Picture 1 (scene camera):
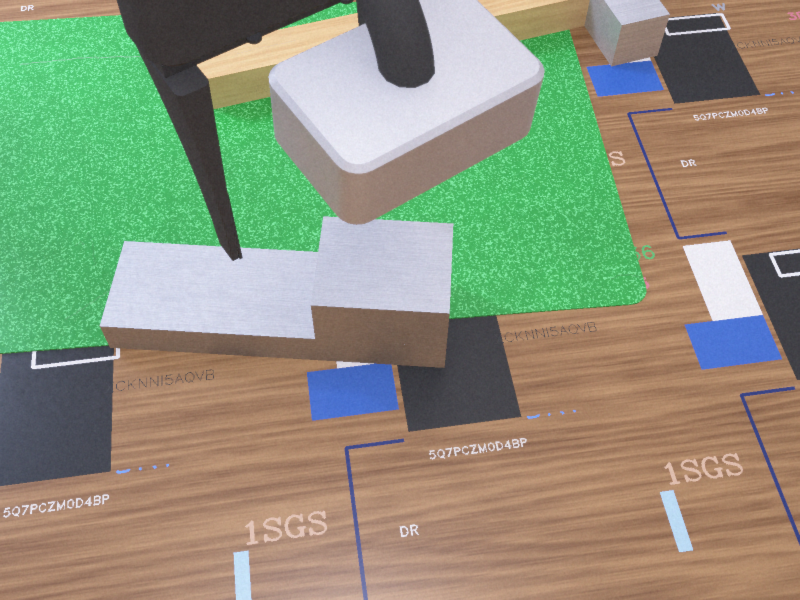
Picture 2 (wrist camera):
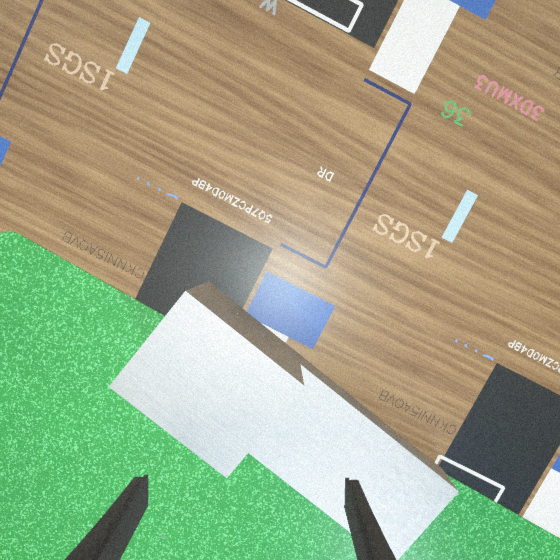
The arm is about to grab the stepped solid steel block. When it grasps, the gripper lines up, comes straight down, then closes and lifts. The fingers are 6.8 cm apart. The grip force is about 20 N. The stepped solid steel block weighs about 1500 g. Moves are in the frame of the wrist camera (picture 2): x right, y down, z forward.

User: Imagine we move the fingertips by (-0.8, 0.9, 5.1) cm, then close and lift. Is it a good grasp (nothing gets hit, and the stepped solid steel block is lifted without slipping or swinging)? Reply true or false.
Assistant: false

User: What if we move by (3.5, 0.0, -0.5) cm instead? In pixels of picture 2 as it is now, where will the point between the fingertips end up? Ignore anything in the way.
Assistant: (349, 498)

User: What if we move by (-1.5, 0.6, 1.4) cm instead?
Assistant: (210, 484)

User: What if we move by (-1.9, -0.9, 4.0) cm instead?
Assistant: (213, 419)

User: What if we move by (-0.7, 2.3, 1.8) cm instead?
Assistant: (234, 520)
